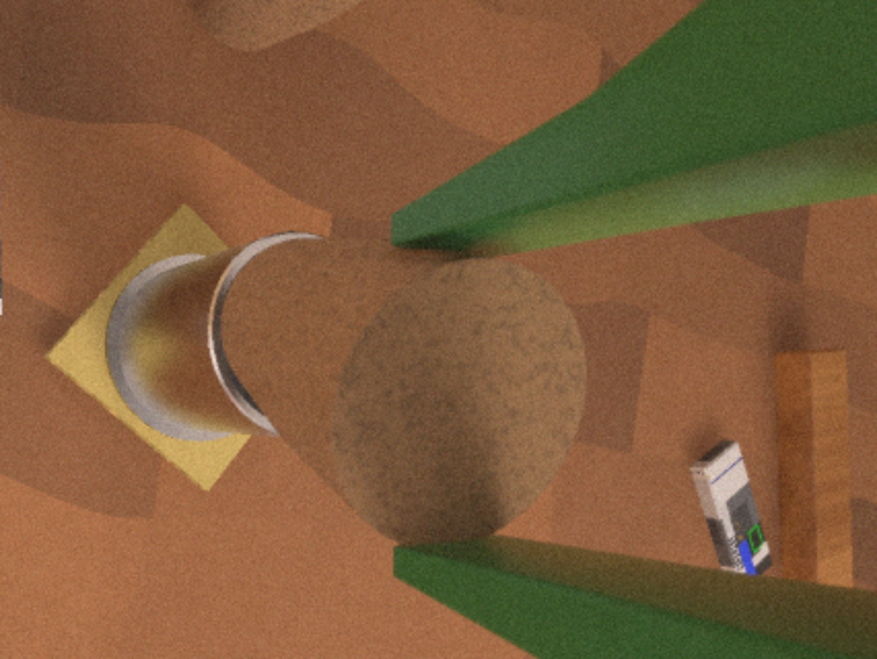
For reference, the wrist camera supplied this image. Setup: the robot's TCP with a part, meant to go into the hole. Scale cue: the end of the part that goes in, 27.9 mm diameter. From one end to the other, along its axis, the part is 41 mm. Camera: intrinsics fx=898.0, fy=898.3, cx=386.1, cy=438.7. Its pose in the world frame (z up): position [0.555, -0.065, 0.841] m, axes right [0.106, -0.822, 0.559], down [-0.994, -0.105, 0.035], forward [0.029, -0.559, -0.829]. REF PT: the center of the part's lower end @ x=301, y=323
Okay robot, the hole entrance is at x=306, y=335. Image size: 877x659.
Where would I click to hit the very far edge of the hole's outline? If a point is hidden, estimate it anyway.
x=382, y=324

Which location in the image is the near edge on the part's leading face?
x=220, y=331

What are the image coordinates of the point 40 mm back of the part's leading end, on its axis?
x=461, y=407

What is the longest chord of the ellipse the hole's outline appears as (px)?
188 px

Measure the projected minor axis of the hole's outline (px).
163 px

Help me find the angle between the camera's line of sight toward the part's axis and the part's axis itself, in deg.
26.2°

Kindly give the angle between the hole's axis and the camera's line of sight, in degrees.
29.1°

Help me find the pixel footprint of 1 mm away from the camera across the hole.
5.7

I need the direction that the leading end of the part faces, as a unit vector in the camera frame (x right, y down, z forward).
[-0.47, -0.31, 0.82]

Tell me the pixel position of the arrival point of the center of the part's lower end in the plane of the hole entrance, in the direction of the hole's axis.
x=255, y=330

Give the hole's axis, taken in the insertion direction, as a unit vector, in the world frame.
[0.00, 0.00, -1.00]

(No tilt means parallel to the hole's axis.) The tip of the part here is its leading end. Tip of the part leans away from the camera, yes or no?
Yes

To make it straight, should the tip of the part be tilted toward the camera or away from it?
The tip should be tilted 7.1° toward the camera.

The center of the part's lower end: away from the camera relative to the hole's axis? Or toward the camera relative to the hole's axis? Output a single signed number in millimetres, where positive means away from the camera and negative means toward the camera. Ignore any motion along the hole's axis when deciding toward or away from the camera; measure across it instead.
-8.5

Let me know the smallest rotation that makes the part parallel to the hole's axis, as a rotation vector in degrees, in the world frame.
[2, 17, 0]

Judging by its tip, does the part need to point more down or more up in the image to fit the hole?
down

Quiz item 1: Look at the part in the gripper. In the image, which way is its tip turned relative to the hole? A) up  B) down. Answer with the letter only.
A

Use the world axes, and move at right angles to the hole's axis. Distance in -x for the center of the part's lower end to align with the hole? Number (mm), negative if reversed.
-0.7

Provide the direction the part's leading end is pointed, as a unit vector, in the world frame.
[0.29, -0.04, -0.96]
